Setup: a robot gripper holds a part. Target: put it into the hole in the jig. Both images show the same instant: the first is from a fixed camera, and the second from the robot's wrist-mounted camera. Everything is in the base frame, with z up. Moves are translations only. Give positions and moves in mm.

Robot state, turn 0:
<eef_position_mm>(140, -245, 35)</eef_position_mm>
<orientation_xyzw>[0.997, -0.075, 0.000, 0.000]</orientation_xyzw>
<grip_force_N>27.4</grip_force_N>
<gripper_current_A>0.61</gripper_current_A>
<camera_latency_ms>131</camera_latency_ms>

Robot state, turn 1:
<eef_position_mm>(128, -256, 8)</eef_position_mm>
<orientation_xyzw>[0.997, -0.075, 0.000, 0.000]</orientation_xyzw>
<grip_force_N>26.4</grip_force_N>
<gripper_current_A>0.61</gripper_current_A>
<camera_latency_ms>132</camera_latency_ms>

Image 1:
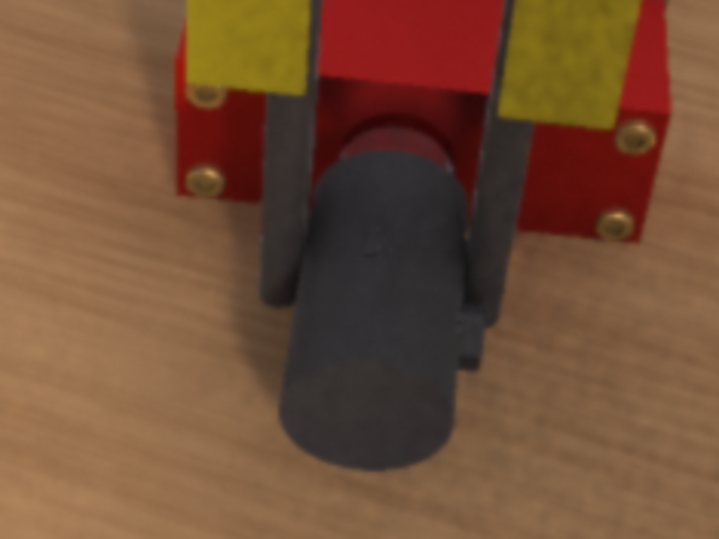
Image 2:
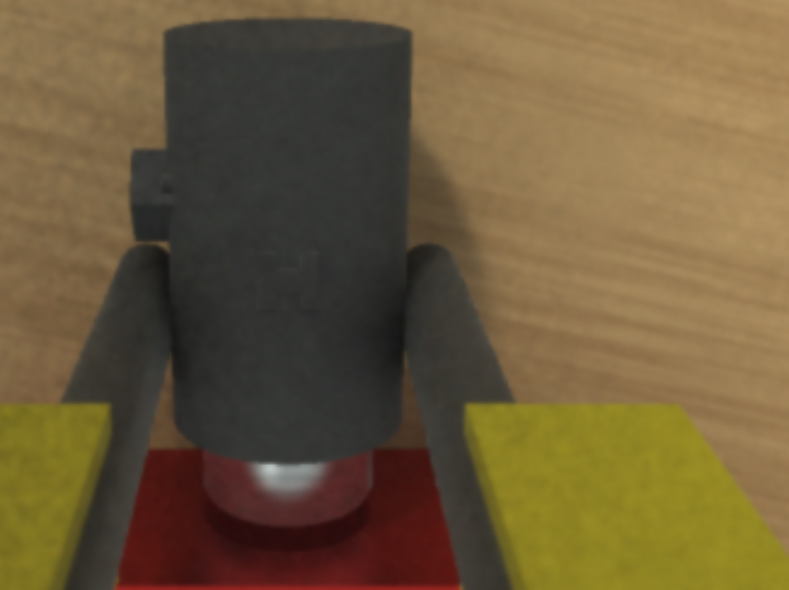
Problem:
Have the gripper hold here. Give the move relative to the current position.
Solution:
(0, 0, 0)
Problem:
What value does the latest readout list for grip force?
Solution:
26.4 N
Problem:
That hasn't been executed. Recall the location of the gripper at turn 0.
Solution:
(140, -245, 35)
